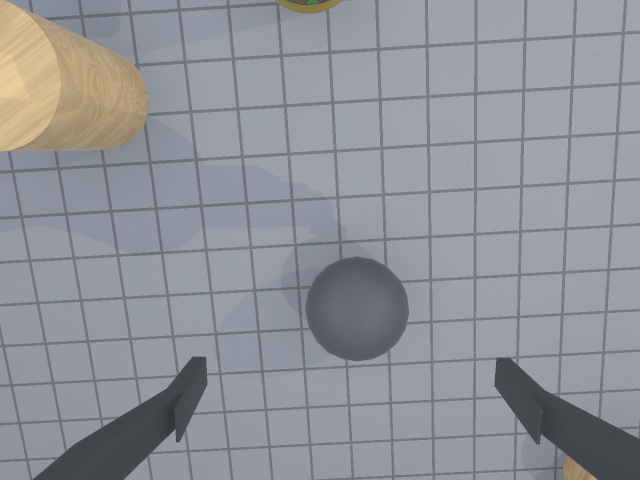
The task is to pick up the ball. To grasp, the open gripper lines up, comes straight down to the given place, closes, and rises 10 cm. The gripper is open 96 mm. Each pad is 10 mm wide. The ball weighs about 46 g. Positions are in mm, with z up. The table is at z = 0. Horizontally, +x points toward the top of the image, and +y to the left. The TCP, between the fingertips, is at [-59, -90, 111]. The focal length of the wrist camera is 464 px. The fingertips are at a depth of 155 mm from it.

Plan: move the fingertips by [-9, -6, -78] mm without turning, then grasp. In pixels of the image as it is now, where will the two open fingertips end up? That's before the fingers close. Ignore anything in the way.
[258, 313] and [449, 314]

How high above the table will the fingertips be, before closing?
32 mm

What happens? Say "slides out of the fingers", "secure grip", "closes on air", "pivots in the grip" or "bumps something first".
secure grip

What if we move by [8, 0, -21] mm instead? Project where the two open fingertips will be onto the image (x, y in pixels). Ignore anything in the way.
[219, 324] and [475, 325]

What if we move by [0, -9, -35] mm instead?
[250, 329] and [486, 330]

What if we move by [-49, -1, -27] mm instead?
[232, 449] and [465, 450]
